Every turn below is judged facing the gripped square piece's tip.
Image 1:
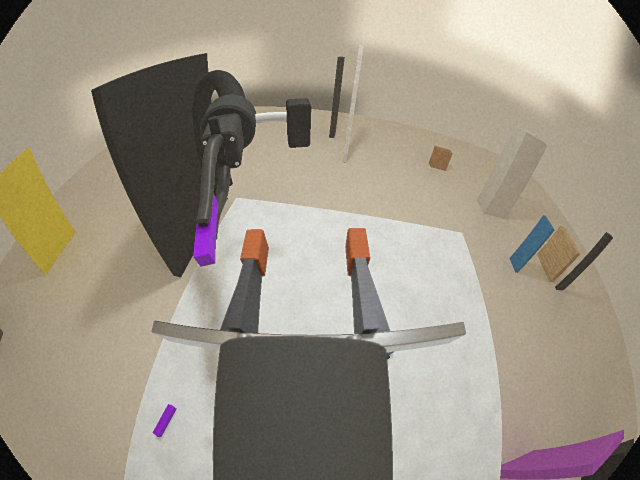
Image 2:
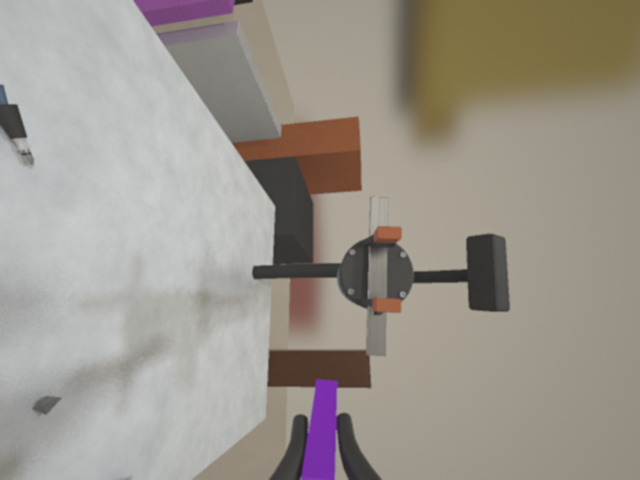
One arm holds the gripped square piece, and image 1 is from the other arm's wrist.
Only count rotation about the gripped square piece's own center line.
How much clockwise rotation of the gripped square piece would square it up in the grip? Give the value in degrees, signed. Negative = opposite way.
4
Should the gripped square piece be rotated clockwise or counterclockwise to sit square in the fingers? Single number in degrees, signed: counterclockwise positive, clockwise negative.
-4
